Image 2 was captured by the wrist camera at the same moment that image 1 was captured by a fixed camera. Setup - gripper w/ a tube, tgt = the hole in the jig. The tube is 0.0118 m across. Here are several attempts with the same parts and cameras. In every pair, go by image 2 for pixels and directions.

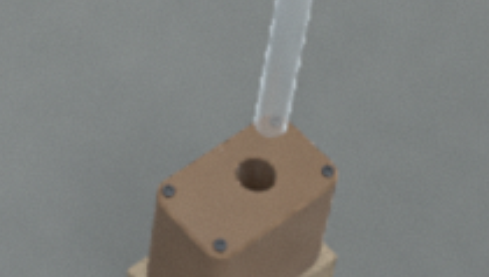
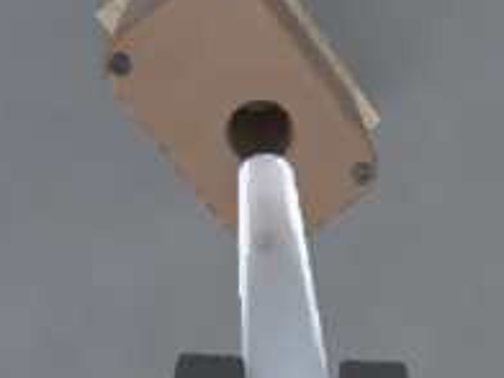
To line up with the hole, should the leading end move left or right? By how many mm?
0.3 mm left

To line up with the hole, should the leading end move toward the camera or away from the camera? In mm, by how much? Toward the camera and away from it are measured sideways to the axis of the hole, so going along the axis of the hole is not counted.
1.8 mm toward

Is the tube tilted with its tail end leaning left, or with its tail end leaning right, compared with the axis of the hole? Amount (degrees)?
0.1° right

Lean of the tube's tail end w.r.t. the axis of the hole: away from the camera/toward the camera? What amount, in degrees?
0.0°

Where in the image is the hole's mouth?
(260, 133)

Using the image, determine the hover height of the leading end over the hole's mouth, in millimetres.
27.9

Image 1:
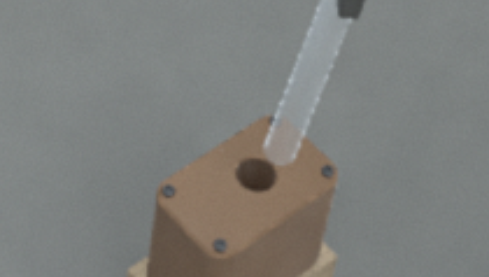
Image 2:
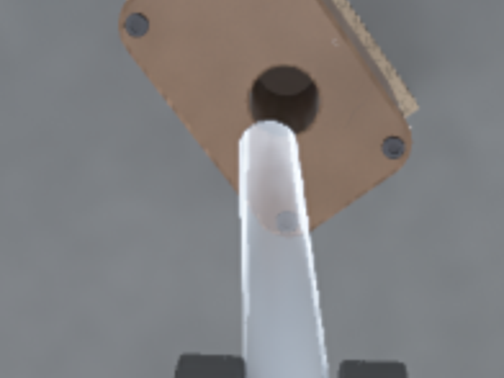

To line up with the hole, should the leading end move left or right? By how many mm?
3.1 mm right

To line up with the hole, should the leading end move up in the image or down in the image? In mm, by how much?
6.0 mm up

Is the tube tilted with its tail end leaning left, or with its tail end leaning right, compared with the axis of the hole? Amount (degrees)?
3.0° right

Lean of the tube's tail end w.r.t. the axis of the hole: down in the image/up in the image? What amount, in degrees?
8.6° down

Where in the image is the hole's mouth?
(284, 102)

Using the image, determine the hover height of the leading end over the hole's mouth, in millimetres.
16.2

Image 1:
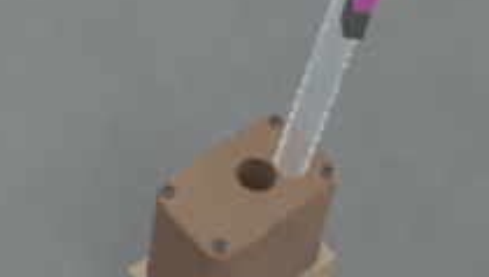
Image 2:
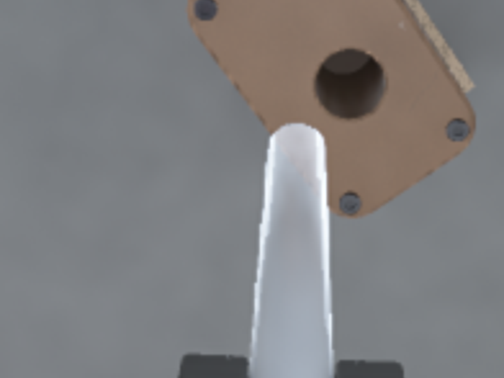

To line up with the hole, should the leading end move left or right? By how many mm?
11.5 mm right

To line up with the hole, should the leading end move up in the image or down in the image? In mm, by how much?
8.7 mm up

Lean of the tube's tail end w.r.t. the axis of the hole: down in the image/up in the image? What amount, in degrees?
6.0° down

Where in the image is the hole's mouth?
(350, 85)

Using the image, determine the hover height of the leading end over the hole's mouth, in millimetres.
20.1

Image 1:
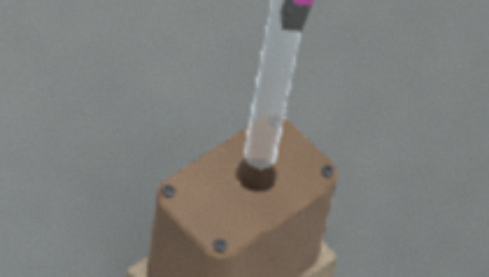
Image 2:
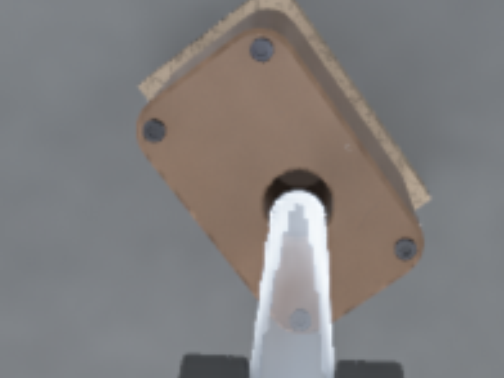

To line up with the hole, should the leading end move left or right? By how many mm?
0.0 mm

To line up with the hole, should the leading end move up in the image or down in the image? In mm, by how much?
0.0 mm

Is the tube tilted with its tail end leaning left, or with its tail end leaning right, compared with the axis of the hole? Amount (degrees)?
0.0°

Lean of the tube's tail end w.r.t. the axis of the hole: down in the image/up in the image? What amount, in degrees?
0.0°

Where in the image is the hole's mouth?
(298, 204)

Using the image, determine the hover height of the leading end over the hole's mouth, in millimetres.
10.5

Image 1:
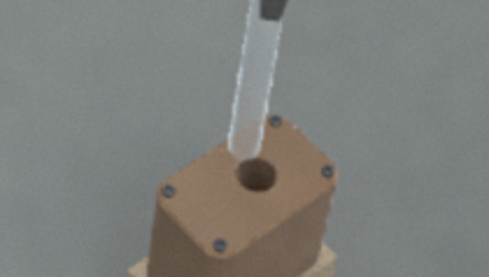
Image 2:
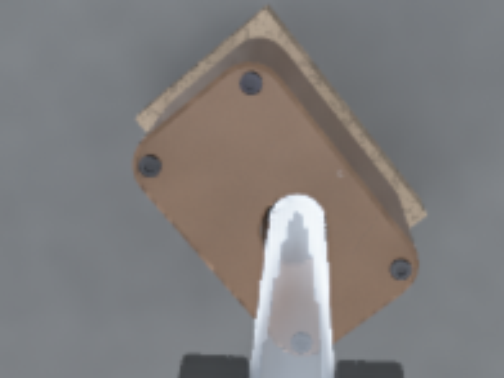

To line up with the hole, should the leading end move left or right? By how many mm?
0.6 mm left

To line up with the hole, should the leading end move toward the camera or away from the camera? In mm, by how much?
6.4 mm away

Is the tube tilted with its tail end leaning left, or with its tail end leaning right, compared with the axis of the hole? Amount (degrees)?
0.1° right

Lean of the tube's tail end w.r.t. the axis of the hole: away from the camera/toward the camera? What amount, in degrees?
0.5° toward

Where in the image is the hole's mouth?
(293, 231)

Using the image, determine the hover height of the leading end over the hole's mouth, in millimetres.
13.9

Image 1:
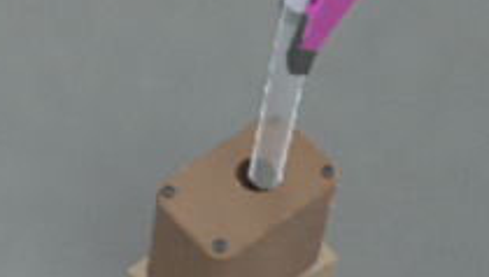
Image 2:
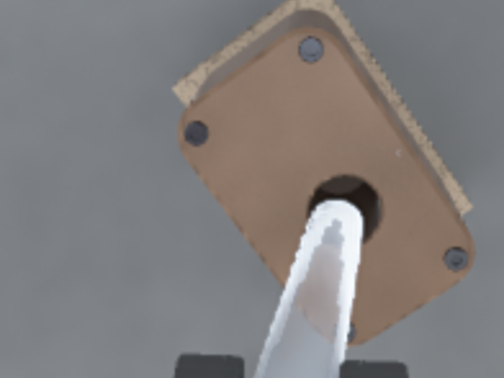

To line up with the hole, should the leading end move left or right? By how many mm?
1.9 mm right

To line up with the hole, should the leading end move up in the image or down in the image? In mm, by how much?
2.8 mm up

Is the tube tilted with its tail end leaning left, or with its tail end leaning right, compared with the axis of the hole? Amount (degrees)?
4.9° left

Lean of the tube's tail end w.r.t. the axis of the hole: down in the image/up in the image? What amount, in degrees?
0.7° up

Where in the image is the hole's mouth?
(344, 211)

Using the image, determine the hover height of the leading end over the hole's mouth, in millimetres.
1.0
